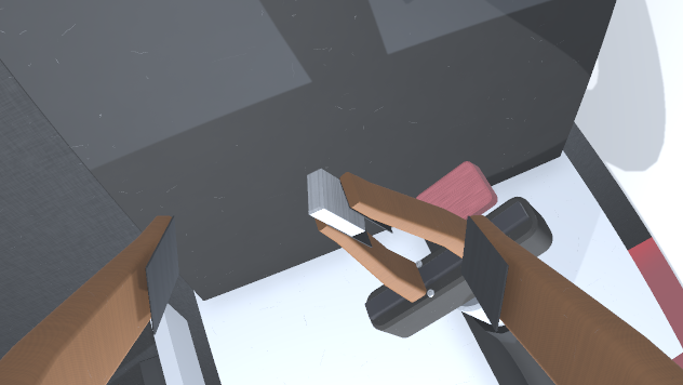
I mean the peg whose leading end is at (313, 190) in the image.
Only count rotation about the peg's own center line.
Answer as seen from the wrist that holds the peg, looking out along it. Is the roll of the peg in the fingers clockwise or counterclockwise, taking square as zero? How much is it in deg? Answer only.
15 degrees counterclockwise
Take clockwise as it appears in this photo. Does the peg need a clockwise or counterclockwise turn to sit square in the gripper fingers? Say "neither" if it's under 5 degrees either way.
counterclockwise
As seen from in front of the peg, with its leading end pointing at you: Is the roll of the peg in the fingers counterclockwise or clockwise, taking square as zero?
clockwise
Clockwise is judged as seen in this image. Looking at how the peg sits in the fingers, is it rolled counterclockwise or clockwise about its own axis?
clockwise
